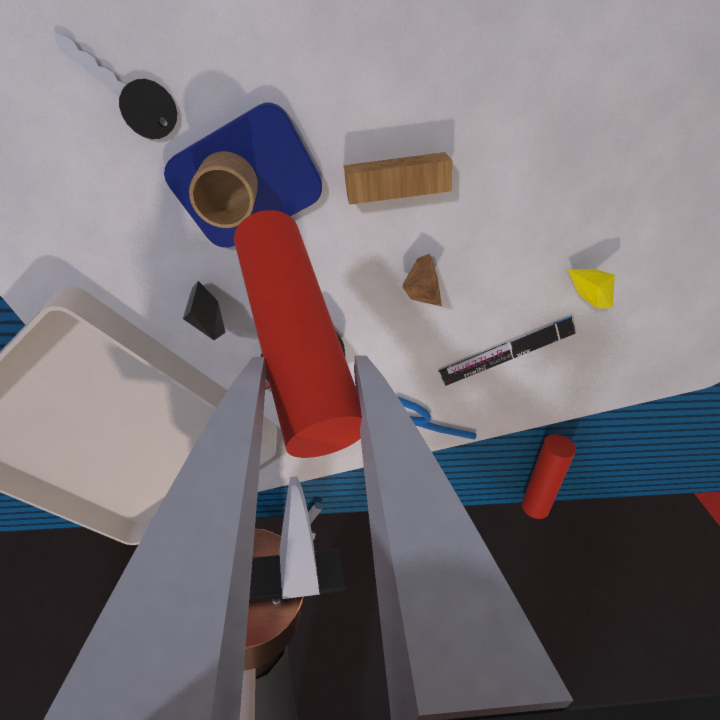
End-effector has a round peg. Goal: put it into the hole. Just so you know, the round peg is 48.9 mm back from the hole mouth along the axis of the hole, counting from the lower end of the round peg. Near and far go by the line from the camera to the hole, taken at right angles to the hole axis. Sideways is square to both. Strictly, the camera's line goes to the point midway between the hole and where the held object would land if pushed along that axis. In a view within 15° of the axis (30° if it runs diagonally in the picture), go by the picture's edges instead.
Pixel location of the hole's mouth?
(221, 198)
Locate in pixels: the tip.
(267, 237)
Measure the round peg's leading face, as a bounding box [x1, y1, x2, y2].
[234, 210, 298, 261]
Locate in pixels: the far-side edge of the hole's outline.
(215, 222)
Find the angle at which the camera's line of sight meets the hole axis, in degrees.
21°
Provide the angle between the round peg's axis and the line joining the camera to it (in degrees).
42°
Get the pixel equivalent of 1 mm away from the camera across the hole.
2.2
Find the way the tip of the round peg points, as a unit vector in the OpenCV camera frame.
[-0.31, -0.81, 0.50]
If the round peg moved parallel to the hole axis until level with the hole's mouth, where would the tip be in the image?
(274, 192)
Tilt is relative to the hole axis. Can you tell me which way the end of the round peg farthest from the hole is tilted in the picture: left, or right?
Right
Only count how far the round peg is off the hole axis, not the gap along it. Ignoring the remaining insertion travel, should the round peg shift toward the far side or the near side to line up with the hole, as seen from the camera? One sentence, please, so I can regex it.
It should shift toward the far side.
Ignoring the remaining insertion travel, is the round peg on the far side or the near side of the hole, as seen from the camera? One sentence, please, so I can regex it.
It is on the near side.
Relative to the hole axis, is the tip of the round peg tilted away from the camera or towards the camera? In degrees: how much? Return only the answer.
towards, 13°
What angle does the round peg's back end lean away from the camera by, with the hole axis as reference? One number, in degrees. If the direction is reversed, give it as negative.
13
